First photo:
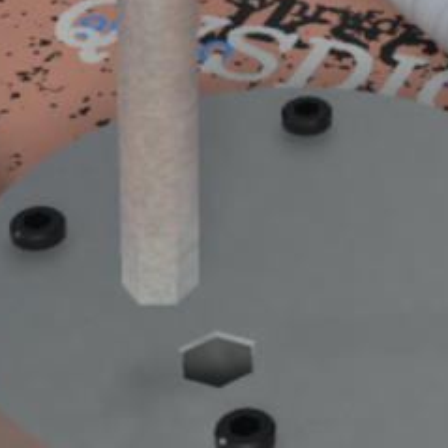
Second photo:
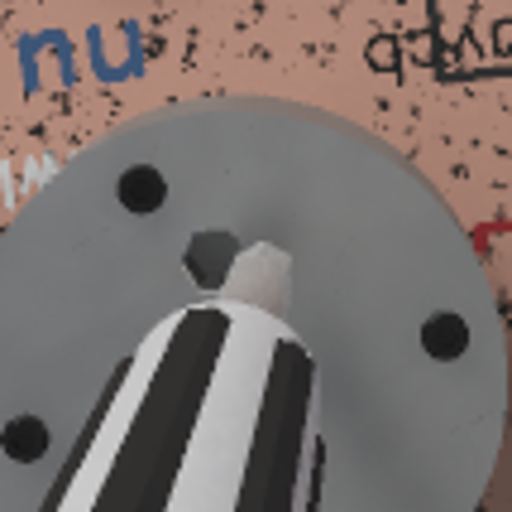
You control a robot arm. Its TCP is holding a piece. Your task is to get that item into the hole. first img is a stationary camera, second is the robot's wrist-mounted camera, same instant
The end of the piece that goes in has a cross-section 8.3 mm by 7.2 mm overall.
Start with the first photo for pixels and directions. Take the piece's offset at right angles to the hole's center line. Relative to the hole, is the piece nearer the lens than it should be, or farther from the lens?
Farther

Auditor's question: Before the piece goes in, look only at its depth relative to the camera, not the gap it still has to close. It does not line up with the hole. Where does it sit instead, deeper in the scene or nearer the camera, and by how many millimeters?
Deeper in the scene, 4 mm

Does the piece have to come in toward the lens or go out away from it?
in

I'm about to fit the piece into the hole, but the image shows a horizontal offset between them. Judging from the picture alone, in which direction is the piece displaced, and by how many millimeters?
Left, 6 mm.

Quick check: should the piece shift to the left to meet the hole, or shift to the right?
It should shift to the right.

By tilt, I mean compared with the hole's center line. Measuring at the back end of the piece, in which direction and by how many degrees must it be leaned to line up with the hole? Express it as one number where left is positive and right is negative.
+3°
